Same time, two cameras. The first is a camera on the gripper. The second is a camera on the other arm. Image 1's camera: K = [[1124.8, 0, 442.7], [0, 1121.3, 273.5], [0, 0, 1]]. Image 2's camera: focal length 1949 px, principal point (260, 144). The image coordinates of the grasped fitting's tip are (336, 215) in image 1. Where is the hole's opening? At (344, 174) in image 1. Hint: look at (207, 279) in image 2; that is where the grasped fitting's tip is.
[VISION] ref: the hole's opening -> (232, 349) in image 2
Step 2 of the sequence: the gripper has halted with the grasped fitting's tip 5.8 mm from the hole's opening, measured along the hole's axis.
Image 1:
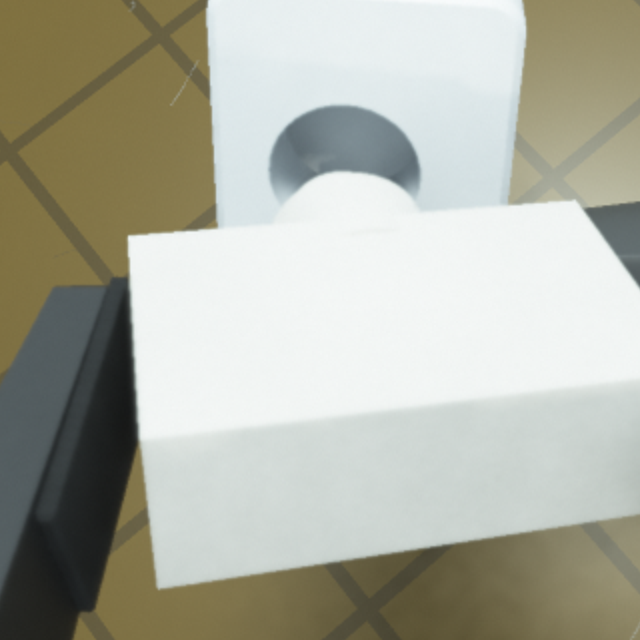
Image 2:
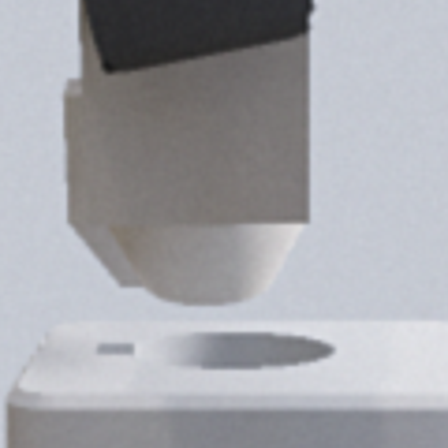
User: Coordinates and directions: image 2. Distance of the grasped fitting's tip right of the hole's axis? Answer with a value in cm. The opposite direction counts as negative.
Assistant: -0.2

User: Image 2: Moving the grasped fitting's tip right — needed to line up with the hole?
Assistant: Yes

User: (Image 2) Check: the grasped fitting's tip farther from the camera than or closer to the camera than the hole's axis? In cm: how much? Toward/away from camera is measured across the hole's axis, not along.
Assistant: 0.0 cm

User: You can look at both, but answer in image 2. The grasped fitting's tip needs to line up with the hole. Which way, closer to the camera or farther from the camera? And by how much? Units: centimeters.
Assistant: 0.0 cm

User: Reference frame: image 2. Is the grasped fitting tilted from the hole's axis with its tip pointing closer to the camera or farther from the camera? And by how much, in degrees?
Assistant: 16° farther

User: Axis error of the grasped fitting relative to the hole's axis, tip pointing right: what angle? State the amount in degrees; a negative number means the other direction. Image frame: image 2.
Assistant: 1

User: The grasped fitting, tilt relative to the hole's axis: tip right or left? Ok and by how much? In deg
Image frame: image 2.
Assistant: 1° right

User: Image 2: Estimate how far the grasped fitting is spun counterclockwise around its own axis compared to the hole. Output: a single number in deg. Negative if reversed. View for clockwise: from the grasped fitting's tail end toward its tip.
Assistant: 0
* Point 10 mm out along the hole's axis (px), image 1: (336, 219)
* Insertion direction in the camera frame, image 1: [0.01, -0.54, 0.84]
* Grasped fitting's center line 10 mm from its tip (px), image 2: (205, 165)
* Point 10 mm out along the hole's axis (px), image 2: (232, 228)
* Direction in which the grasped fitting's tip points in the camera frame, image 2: [0.01, 0.94, 0.34]
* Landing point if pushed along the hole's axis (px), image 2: (207, 348)
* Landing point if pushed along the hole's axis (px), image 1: (341, 190)
